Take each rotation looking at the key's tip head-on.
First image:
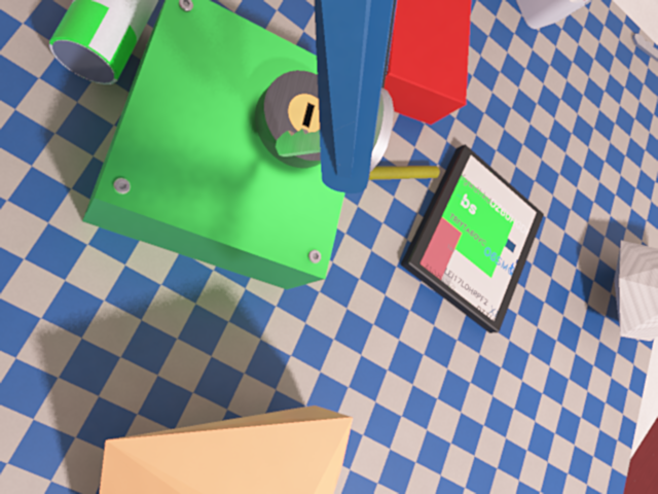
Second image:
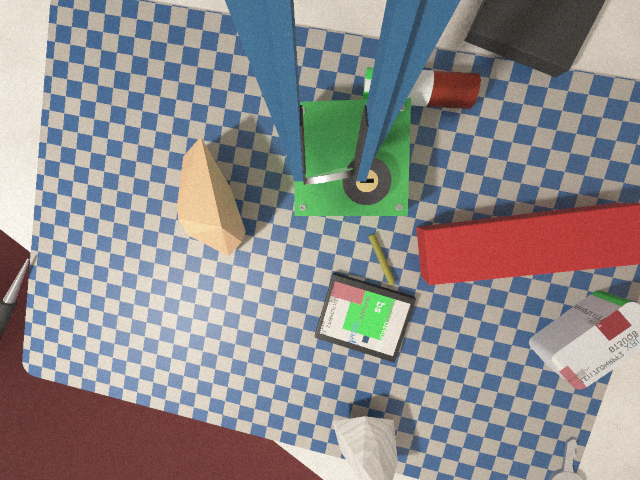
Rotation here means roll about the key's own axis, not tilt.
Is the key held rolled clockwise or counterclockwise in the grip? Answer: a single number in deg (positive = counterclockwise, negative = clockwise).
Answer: -11
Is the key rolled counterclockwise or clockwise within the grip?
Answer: Clockwise
